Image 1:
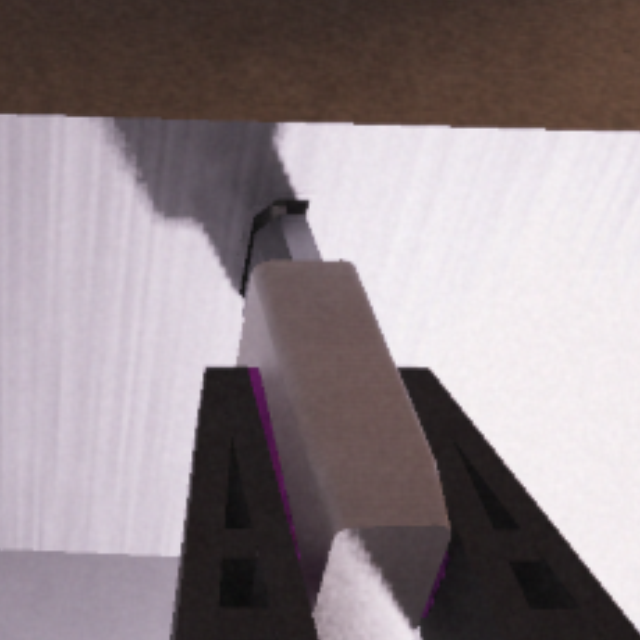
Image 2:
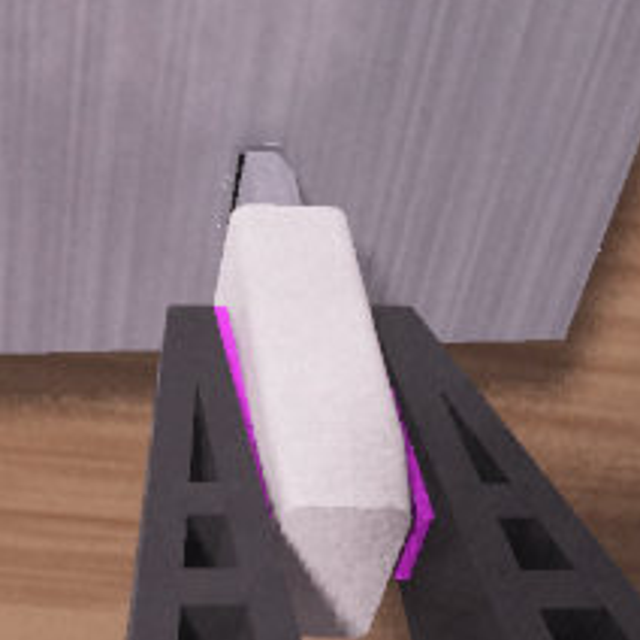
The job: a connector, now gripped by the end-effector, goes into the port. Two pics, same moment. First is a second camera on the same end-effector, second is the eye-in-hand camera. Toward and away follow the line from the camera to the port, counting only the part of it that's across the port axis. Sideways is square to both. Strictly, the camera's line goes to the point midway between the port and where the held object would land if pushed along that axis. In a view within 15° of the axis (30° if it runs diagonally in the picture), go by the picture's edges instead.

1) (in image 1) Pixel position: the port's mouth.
[271, 256]
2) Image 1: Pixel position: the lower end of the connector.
[270, 272]
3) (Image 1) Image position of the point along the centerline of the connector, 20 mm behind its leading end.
[316, 414]
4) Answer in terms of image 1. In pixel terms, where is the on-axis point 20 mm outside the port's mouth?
[294, 409]
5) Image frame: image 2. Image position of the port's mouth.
[255, 218]
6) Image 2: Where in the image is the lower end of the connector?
[259, 212]
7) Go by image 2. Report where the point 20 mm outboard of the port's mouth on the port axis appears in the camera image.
[309, 364]
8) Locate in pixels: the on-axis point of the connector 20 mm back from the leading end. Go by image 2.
[289, 373]
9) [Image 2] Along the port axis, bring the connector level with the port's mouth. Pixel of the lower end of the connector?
[257, 207]
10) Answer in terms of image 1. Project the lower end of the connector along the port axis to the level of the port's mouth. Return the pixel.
[269, 266]
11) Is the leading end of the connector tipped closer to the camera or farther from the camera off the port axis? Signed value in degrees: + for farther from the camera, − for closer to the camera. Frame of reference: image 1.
3
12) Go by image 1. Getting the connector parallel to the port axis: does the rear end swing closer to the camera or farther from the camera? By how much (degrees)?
3 deg farther
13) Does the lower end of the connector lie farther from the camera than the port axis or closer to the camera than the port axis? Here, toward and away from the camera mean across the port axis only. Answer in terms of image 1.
farther
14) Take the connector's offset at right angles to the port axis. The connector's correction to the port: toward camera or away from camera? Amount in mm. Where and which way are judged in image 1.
Toward camera, 1.3 mm.
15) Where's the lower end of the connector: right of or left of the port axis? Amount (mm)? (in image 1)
0.3 mm left
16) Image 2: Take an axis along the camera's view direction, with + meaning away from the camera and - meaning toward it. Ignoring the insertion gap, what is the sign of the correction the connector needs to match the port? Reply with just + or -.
+
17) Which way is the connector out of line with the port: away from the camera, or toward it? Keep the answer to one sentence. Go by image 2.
It is out of line toward the camera.
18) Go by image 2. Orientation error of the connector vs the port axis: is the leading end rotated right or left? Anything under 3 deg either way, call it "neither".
right
